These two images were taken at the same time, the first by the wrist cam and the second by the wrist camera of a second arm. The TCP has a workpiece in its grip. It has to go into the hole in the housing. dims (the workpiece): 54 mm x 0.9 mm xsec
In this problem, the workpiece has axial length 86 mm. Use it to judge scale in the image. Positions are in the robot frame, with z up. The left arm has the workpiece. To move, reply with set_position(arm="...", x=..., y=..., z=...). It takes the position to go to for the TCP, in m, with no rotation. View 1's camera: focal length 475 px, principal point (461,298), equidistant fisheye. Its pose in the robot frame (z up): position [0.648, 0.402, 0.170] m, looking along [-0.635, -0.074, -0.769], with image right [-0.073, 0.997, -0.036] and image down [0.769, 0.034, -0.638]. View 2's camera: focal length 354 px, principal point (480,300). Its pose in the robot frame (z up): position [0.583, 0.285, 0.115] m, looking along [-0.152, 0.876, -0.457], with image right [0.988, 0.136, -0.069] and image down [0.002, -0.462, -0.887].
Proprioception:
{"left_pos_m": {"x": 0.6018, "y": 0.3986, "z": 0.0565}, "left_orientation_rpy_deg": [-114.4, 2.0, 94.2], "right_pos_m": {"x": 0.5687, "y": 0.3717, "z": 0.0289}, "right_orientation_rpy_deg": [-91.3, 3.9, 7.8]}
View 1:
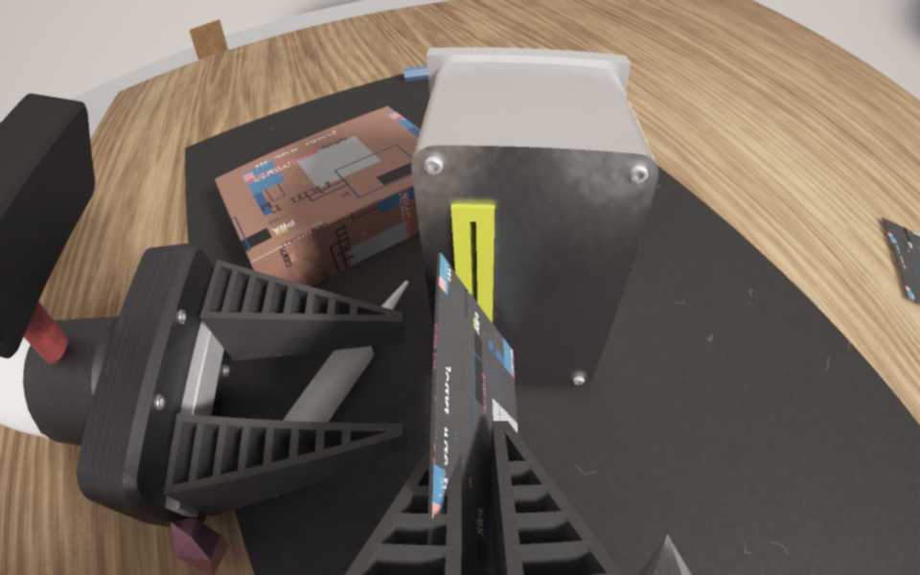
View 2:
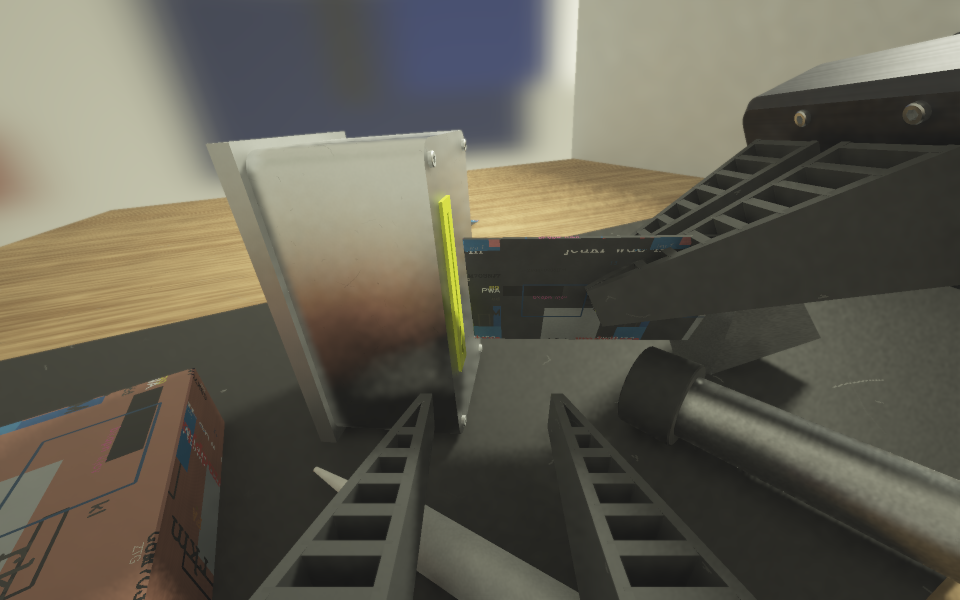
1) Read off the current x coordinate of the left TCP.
0.6018 m

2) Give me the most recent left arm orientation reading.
[-114.4, 2.0, 94.2]
